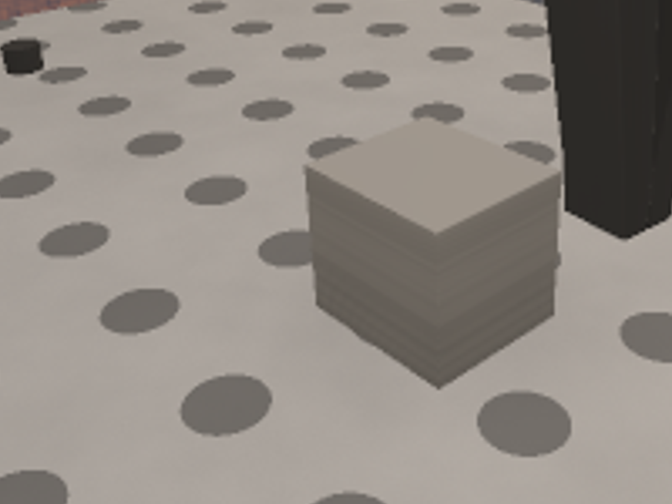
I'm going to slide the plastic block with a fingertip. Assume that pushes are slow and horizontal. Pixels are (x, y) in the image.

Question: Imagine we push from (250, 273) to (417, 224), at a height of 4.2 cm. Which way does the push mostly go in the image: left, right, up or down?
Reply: right

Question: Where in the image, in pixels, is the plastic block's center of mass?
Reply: (432, 242)

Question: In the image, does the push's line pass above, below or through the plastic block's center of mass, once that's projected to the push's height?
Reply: Below it

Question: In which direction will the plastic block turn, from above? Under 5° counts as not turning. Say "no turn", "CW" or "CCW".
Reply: CCW
